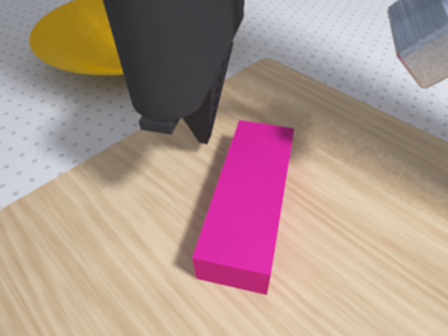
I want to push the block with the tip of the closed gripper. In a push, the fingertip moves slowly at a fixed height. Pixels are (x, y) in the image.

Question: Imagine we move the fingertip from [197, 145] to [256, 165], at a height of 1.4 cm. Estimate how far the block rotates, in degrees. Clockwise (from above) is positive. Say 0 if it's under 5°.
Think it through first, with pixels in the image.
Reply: In the image, it goes mostly right.
The center of mass is at [251, 194].
The push's line passes above the center of mass.
Pushing right, above the center of mass, turns it clockwise.
Answer: 19
